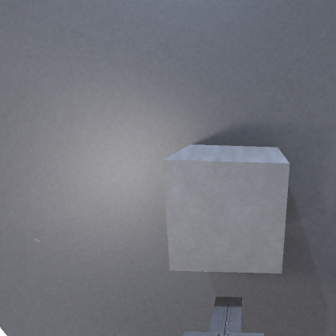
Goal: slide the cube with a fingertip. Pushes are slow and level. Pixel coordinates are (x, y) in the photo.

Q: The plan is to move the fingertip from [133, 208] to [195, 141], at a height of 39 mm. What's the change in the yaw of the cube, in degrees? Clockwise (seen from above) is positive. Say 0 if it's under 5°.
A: 32
